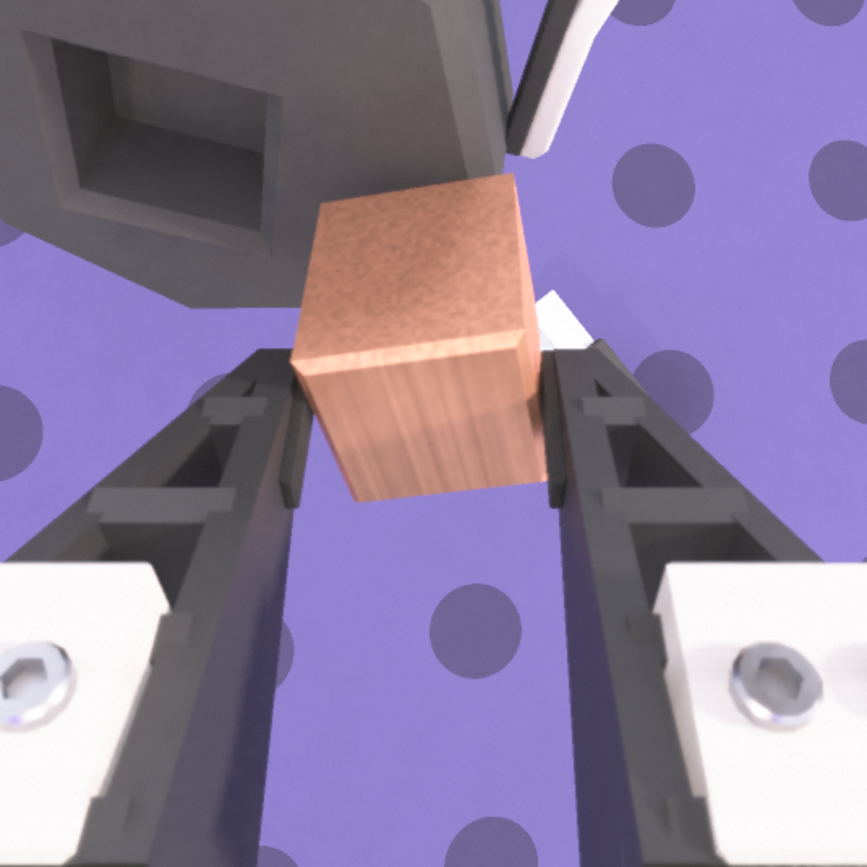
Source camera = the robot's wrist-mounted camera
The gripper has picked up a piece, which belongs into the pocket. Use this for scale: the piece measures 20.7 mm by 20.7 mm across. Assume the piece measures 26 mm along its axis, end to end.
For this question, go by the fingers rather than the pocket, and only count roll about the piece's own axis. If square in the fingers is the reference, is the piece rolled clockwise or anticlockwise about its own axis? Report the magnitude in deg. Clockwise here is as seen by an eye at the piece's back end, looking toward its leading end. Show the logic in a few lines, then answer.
Across its leading end, its midline runs from (356,271) to (517,247)
Square in the fingers, that would run from (353,259) to (518,259)
So it's rolled about 11° anticlockwise
So: 11° anticlockwise
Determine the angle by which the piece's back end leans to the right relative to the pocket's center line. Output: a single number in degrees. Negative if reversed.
3
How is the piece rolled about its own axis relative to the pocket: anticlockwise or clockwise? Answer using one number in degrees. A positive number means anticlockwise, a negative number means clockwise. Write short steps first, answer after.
Across its leading end, its midline runs from (356,271) to (517,247)
Matched to the pocket, that would run from (354,244) to (515,274)
So it's rolled about 24° anticlockwise
So: 24
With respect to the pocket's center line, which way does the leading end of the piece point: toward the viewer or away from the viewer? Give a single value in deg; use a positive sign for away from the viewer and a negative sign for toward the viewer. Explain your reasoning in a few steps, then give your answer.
If it were straight, the piece would be seen about 50° from end-on
It's seen about 38° from end-on
Its back end leans 50 - 38 = 12° toward the viewer, so its leading end points away from the viewer
So: 12
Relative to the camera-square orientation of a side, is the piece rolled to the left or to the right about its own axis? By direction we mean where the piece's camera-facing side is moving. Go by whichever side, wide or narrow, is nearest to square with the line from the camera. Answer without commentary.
left
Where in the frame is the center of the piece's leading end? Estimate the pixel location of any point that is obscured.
(436,259)
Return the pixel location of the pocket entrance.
(161,157)
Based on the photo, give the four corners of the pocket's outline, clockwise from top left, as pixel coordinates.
(43,50), (262,106), (256,244), (74,200)
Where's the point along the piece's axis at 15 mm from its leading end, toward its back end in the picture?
(433,350)
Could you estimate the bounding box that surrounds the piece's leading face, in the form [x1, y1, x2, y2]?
[333, 176, 528, 330]
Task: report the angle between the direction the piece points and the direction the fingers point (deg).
0
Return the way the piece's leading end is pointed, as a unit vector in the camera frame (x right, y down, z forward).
[0.00, -0.71, 0.70]
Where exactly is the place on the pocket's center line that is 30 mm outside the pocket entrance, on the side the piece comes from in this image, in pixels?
(62,382)
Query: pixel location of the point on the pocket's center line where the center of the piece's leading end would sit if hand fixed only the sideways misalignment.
(149,183)
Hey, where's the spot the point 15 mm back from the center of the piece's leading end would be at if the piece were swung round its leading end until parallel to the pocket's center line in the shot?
(416,368)
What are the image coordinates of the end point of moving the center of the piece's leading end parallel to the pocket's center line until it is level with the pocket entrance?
(440,233)
